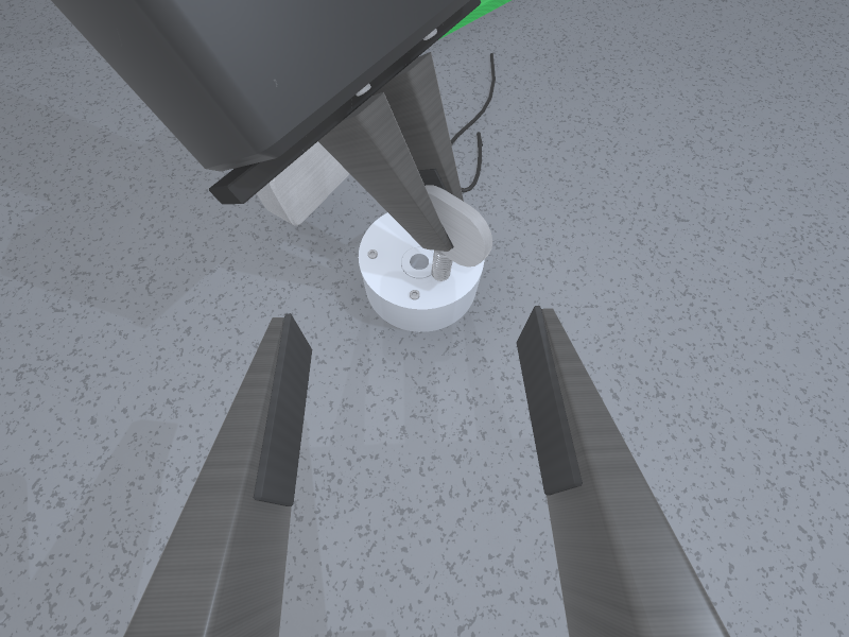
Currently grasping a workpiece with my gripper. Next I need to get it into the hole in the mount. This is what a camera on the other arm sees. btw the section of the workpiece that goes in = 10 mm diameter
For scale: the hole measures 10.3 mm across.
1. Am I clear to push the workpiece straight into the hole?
Not yet. Tilt the workpiece's back end 2° left and 6° closer to the camera, pivoting on its tip. Shift the workpiece 11.5 mm left and 7.9 mm farther from the camera. Then guide it straight in.

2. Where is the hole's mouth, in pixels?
(419,261)

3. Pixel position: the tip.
(440,273)

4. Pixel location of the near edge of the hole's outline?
(418,269)

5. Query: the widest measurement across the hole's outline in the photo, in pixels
19 px

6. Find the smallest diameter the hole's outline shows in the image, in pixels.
16 px

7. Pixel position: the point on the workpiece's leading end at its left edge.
(431,273)

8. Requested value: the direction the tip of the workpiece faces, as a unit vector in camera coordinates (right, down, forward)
[-0.06, 0.53, 0.85]

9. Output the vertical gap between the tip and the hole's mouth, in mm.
1.4 mm

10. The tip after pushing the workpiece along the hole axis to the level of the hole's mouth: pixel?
(440,275)

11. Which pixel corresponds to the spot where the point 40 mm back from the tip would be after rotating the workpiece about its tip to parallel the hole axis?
(445,224)

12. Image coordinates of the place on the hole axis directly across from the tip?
(419,260)

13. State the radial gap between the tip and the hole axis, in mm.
13.9 mm
